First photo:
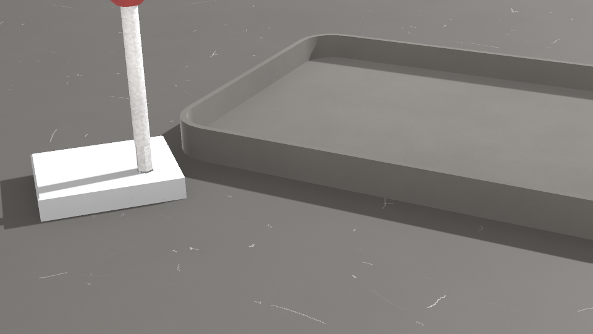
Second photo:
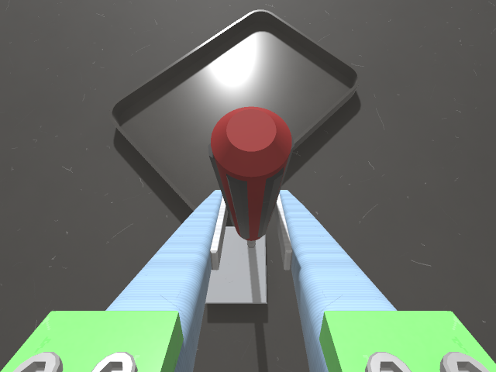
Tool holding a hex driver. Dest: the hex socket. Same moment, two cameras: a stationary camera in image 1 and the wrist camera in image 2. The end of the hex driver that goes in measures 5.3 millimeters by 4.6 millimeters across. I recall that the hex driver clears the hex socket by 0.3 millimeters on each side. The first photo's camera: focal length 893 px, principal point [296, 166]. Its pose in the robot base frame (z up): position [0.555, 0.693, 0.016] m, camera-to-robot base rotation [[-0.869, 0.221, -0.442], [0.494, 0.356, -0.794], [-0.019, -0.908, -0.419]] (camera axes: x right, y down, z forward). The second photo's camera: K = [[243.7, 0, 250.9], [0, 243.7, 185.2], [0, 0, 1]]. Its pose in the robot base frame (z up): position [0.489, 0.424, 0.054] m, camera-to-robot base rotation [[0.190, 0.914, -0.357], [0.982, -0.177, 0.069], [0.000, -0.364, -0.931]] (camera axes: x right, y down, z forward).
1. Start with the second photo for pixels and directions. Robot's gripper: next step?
It's lined up and straight, so push it straight in.

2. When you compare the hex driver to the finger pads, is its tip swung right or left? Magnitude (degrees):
0.0°
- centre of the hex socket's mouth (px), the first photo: [145, 169]
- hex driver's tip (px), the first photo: [145, 169]
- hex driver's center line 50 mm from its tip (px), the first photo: [130, 25]
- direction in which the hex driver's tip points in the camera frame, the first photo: [0.02, 0.91, 0.42]
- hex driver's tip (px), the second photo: [251, 243]
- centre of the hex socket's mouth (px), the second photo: [251, 243]
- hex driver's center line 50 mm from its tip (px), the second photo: [251, 229]
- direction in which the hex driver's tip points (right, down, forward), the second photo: [0.00, 0.36, 0.93]
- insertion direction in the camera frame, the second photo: [0.00, 0.36, 0.93]
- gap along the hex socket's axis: 0.1 mm
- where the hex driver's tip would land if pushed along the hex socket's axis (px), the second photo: [251, 243]
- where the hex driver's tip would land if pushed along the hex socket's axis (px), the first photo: [145, 169]
